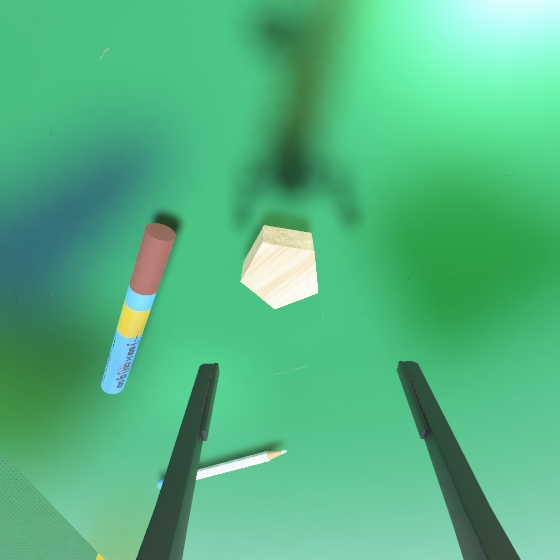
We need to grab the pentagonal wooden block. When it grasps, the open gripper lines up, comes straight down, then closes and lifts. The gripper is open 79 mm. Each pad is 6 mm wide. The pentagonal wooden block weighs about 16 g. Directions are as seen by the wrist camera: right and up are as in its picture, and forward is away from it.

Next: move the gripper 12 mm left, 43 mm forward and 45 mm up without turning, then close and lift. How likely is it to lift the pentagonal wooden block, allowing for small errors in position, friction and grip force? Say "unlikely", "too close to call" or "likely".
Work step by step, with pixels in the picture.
Open fingertips: (211, 269) and (350, 267)
Their height above the table: 11 mm
Way in: clear.
The fingers overlap it by 10 mm from their tips.
Width at the pads: 41 mm
Once gripped, the pads press on it head-on.
Weight: about 16 g
Center of mass: (282, 266), 3 mm horizontally from the middle of where it's gripped
The pads can hold that.
Answer: likely

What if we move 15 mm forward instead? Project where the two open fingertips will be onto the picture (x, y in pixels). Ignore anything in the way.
(224, 359) and (387, 357)

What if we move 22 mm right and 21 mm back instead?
(265, 380) and (472, 378)
